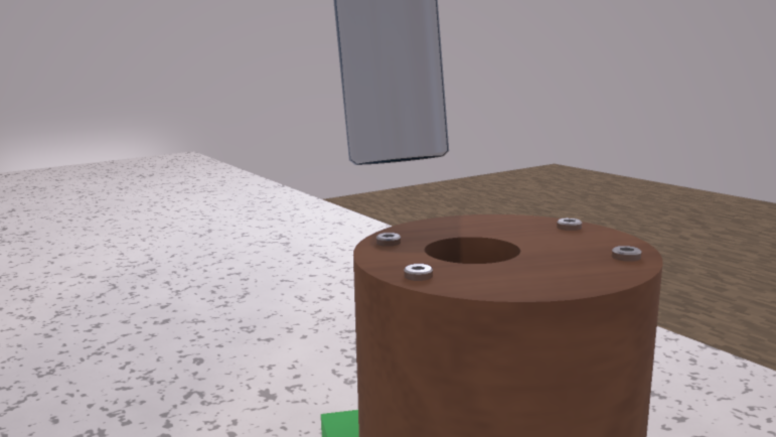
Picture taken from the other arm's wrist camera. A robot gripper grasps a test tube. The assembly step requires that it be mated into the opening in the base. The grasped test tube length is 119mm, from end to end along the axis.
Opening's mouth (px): (471, 249)
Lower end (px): (399, 160)
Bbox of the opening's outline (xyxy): [424, 236, 520, 263]
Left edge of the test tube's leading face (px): (354, 164)
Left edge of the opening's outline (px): (424, 249)
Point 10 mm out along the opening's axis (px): (472, 209)
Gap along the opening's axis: 24.4 mm
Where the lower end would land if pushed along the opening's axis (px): (400, 268)
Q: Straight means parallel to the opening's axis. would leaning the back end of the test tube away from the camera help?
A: no
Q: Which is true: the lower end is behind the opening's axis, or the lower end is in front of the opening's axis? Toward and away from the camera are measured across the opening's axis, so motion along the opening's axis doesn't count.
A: In front
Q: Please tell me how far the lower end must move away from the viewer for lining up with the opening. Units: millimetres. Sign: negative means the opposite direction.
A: 14.7
